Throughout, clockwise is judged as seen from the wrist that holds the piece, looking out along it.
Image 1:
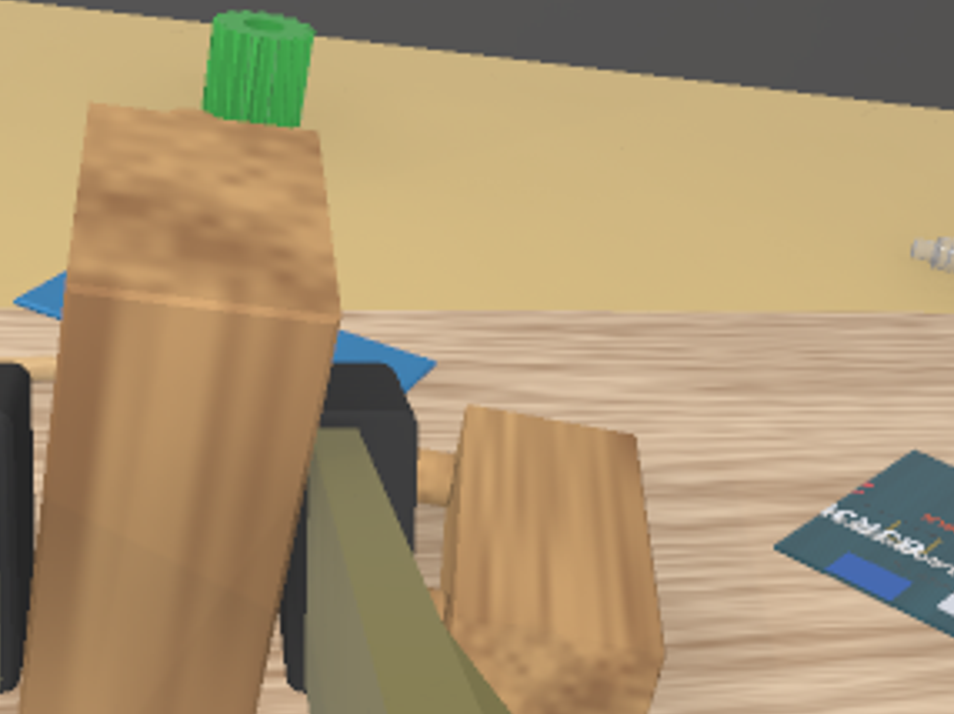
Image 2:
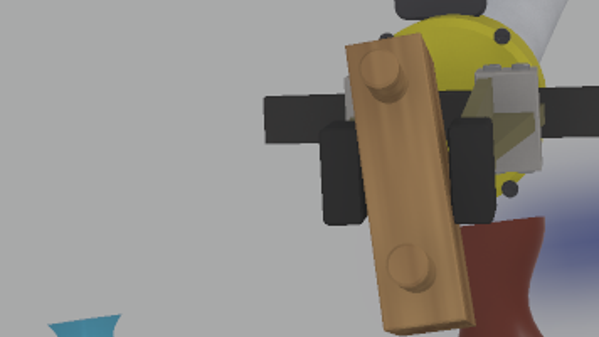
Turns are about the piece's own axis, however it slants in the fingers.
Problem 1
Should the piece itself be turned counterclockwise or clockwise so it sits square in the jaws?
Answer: counterclockwise
